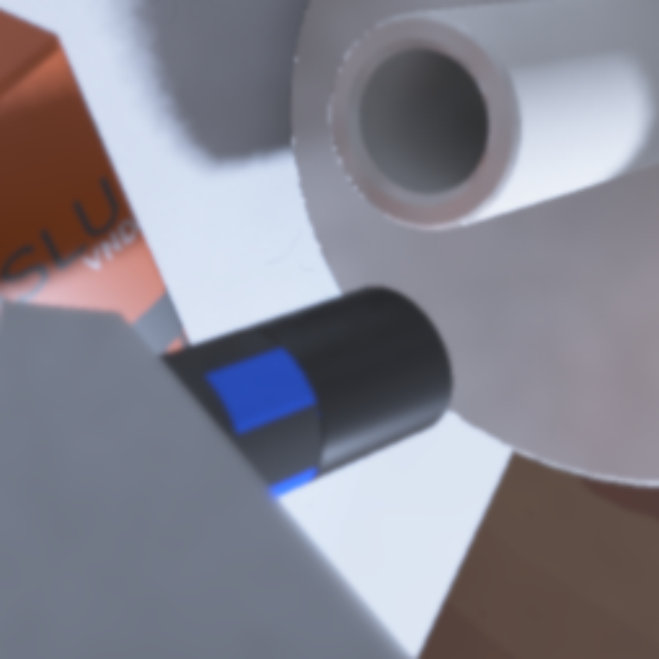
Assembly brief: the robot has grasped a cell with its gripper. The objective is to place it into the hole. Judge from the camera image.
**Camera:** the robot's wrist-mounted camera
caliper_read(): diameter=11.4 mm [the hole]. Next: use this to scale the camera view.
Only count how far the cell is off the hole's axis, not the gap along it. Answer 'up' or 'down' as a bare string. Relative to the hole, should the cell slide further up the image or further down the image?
up
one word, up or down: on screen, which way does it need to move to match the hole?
up
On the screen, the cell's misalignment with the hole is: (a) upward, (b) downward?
(b) downward
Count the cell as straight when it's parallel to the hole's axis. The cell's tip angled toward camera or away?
toward
